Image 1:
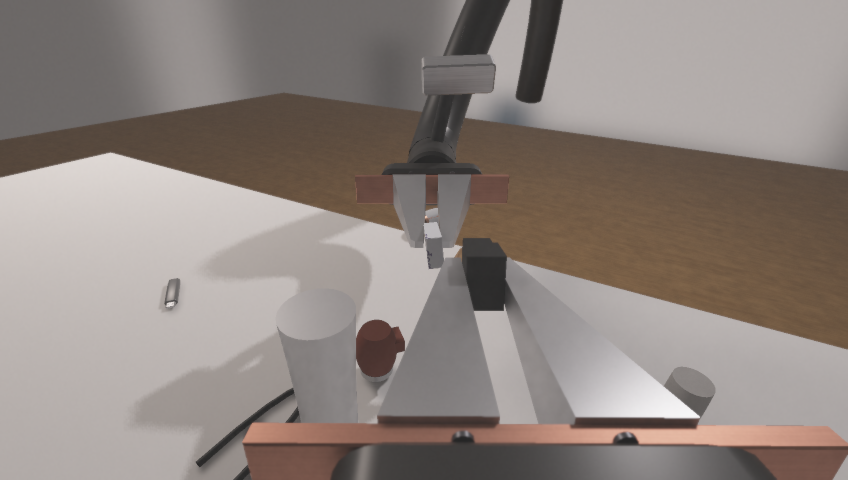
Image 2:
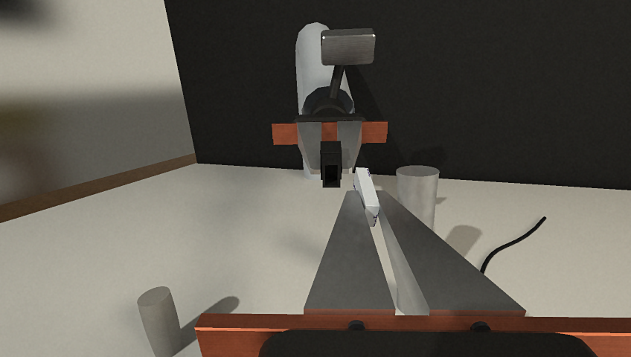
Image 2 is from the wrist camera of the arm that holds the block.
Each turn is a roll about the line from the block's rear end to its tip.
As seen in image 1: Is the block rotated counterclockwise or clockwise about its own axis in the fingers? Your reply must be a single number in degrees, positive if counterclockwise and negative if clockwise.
5.6
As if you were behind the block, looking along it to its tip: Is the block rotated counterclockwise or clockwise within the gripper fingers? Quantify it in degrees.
5.6 deg clockwise
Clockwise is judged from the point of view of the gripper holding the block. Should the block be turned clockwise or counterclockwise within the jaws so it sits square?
counterclockwise
